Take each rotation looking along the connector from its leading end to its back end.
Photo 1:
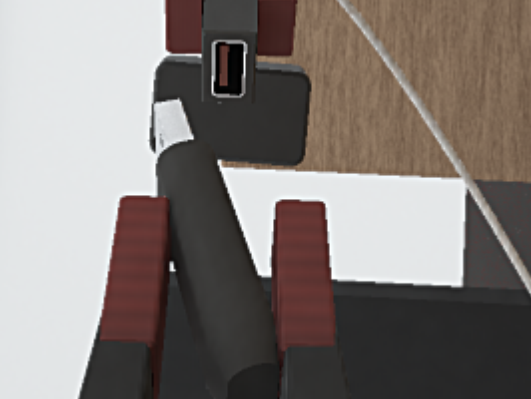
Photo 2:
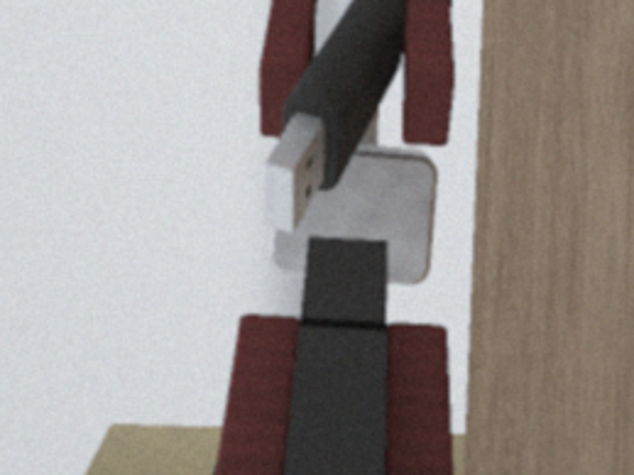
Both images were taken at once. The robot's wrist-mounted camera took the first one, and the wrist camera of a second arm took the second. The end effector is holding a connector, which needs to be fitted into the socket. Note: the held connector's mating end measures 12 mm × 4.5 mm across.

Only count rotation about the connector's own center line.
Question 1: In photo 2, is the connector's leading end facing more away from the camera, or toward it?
toward
